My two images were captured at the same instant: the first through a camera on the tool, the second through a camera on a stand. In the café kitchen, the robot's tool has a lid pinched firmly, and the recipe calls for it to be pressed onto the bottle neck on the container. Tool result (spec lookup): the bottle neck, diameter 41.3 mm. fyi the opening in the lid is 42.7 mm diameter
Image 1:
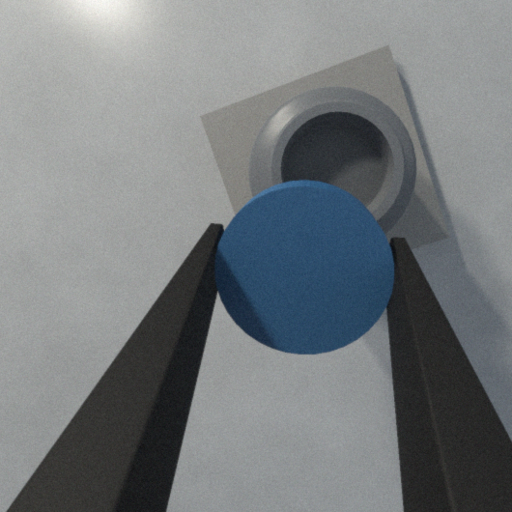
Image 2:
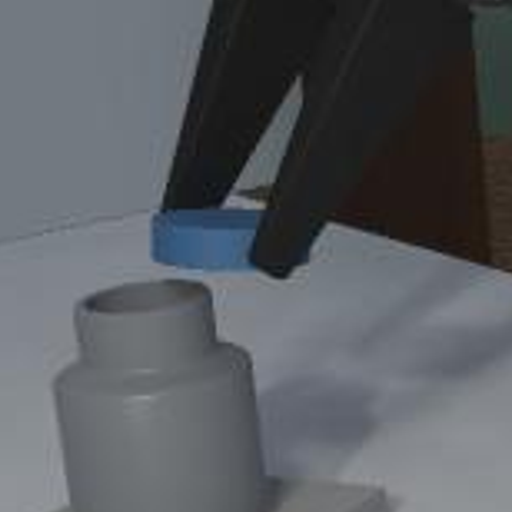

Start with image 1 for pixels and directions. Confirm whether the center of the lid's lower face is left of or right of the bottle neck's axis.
Left
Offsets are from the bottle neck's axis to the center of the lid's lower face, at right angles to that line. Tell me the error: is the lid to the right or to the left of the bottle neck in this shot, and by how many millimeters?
To the left, 9.8 millimeters
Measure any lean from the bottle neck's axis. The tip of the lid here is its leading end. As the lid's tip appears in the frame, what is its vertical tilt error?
Tip tilted up
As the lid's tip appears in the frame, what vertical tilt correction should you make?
Tip tilted down
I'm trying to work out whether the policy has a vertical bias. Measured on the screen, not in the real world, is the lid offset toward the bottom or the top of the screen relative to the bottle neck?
Bottom
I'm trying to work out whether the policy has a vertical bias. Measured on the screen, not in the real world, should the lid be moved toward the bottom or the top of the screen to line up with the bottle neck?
Top
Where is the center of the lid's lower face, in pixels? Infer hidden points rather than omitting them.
(303, 260)
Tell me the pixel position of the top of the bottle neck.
(336, 169)
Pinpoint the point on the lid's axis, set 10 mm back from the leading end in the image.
(302, 272)
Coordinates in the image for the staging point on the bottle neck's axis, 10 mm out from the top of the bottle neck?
(340, 167)
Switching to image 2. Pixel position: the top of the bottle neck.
(141, 297)
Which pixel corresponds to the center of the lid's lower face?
(230, 259)
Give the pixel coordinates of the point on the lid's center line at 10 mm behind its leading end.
(231, 225)
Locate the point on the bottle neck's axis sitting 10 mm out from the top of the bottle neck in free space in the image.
(136, 263)
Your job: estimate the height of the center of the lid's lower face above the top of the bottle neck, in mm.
6.2
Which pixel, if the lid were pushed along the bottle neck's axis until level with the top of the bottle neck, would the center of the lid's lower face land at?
(233, 279)
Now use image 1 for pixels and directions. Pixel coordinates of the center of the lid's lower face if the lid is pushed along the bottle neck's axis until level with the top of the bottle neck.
(303, 256)
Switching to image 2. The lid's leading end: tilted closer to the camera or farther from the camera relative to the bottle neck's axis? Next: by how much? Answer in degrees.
4° closer
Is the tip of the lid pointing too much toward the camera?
Yes
